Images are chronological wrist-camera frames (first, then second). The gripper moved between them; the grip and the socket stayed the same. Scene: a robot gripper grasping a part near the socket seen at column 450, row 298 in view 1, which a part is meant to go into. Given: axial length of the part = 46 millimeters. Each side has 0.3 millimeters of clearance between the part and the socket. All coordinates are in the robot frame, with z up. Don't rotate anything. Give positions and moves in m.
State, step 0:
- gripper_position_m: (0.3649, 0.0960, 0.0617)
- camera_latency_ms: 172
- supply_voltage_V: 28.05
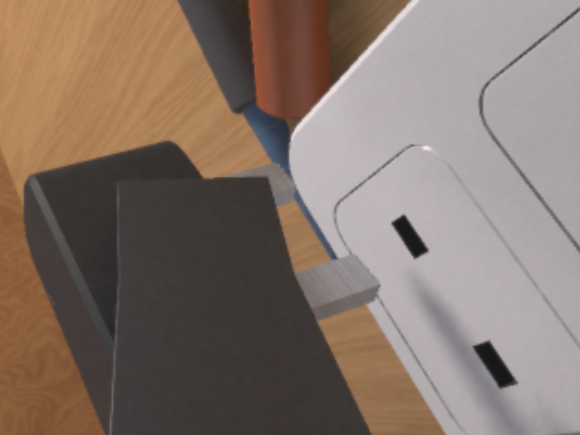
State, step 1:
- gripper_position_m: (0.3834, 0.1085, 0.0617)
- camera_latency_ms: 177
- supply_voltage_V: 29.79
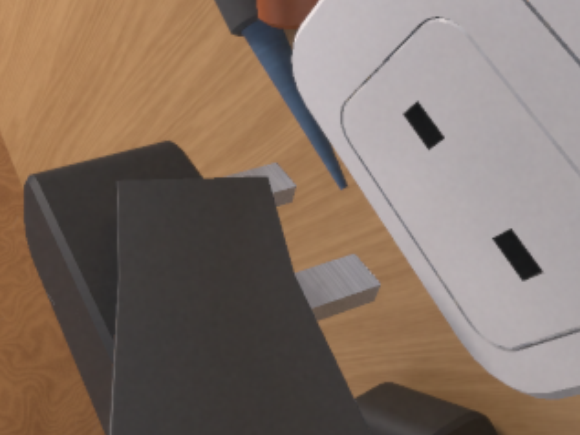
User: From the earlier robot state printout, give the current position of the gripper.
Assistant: (0.3834, 0.1085, 0.0617)

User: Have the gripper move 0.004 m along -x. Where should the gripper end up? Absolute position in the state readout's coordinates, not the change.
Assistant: (0.3794, 0.1085, 0.0617)

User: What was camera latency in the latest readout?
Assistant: 177 ms

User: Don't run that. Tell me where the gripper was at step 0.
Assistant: (0.3649, 0.0960, 0.0617)
